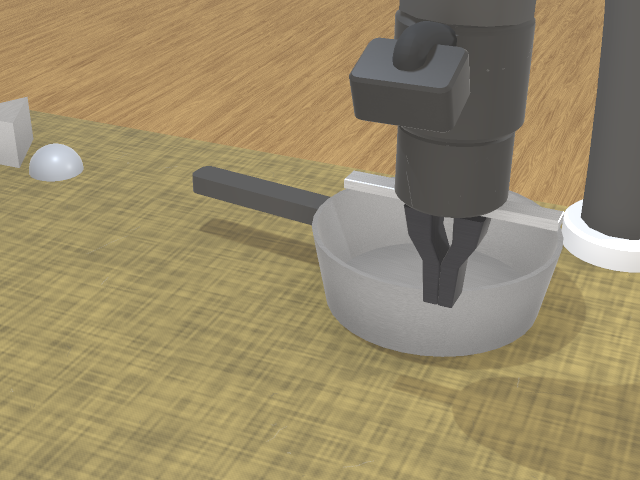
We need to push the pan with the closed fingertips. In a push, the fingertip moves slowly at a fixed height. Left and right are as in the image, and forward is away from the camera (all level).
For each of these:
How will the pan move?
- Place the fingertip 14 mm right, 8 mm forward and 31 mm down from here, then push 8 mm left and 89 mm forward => It slides along with almost no turn.
